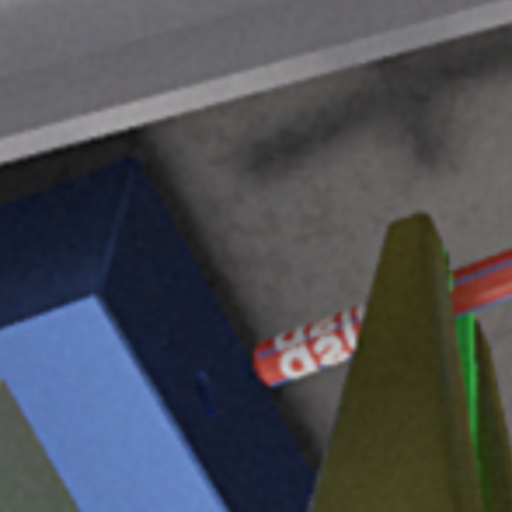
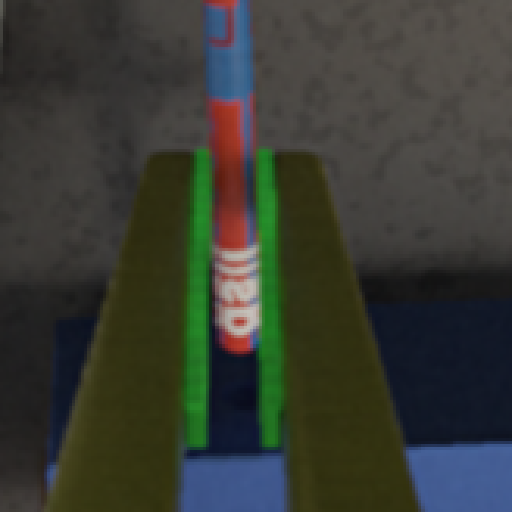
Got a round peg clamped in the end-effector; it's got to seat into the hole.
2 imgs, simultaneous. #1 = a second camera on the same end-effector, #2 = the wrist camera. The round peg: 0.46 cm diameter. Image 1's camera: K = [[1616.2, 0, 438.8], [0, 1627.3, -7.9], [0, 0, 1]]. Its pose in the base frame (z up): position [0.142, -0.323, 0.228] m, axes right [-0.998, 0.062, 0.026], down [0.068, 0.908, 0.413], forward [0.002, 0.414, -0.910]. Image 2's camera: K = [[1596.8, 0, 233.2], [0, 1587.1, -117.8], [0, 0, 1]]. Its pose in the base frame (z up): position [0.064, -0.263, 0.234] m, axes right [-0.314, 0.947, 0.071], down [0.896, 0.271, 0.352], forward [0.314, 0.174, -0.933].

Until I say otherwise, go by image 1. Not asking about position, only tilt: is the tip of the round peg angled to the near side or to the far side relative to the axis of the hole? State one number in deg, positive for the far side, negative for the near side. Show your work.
Tip at (260, 366)
20 mm back along its center line: (435, 301)
If it were straight, that would be at (438, 303)
The difference has a component of 1.6 px to the near side
At about 1.92 px/mm, that's 1.6 / 1.92 = 0.8 mm
Its tail end leans asin(0.8 / 20) = 2° that way, so its tip points to the far side
=> 2

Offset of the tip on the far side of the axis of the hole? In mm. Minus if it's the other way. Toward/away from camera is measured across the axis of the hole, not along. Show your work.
Image 1: tip at (260, 366), hole at (205, 393)
Image 2: tip at (239, 341), hole at (244, 394)
Let g be the gap along the axis, d the offset away from image 1's camera, and s the offset downward in image 1
s ≈ -0.8 mm
In image 1 it looks 6.2 mm out along the axis: 0.94 g + 0.34 d = 6.2
In image 2 it looks -0.5 mm across the axis (right is positive): 0.49 d + 0.87 s = -0.5
Solving: g = 6.5 mm, d = 0.4 mm
=> 0.4

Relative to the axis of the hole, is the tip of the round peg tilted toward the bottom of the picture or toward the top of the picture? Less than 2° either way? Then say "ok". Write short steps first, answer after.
Tip at (260, 366)
20 mm back along its center line: (435, 301)
If it were straight, that would be at (438, 303)
The difference has a component of 3.1 px toward the top of the picture
At about 9.95 px/mm, that's 3.1 / 9.95 = 0.3 mm
Its tail end leans asin(0.3 / 20) = 1° that way, so its tip points toward the bottom of the picture
=> ok
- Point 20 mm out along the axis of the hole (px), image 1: (381, 331)
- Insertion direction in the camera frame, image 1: [-0.93, 0.35, 0.13]
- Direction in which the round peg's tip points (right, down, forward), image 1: [-0.91, 0.37, 0.17]
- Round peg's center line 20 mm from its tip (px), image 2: (233, 185)
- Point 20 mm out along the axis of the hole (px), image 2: (244, 239)
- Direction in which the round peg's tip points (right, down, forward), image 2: [0.03, 0.92, 0.38]
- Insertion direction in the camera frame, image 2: [0.00, 0.94, 0.35]
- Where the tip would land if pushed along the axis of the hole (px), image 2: (239, 390)
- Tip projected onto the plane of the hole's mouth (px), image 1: (204, 385)
